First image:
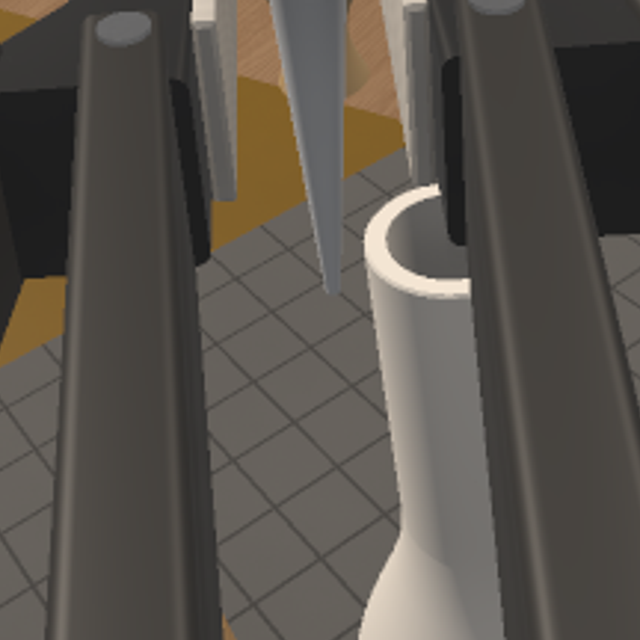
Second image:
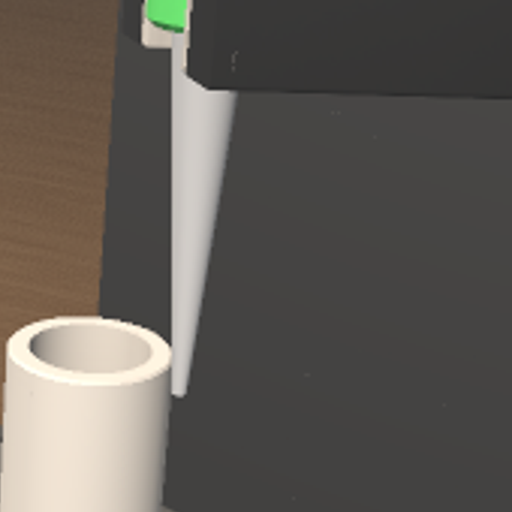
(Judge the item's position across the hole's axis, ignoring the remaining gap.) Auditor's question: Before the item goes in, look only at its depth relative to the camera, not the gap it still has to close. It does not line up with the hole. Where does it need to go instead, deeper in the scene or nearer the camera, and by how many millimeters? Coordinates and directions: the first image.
Deeper in the scene, 8.2 mm
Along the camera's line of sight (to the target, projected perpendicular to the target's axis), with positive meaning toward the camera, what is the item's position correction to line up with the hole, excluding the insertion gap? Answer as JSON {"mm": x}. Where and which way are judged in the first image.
{"mm": -8.2}
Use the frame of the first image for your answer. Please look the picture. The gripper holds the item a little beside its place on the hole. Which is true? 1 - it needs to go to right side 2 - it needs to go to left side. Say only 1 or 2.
1
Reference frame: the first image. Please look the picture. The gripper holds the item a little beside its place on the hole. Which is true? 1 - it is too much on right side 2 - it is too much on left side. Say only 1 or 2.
2
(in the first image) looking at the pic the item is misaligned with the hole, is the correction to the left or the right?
to the right
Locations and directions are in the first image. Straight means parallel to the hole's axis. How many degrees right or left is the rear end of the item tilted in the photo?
3° right.
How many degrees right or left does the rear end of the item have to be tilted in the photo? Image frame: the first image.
3° left.
